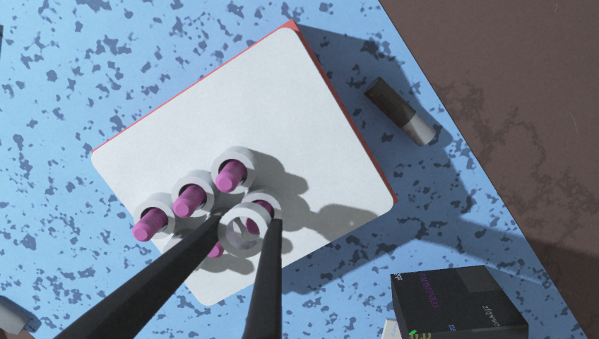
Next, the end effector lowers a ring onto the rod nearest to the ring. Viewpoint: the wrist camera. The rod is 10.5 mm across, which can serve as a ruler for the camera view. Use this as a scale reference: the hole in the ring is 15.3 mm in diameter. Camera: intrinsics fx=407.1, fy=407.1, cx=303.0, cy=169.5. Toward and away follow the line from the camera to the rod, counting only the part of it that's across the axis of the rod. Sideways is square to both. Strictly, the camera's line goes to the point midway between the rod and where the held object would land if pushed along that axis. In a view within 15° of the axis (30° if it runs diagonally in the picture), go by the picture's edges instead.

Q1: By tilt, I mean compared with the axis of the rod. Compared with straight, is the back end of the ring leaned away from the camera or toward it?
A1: Toward the camera
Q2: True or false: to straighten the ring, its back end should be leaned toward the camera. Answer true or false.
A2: false
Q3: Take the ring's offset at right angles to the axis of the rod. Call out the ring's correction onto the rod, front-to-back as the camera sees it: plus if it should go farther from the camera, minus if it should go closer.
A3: +2.5 mm
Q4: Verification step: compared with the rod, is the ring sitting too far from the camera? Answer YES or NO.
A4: NO
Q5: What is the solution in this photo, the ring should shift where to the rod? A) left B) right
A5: B
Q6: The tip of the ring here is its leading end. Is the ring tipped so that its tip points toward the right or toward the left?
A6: Its tip points toward the right.
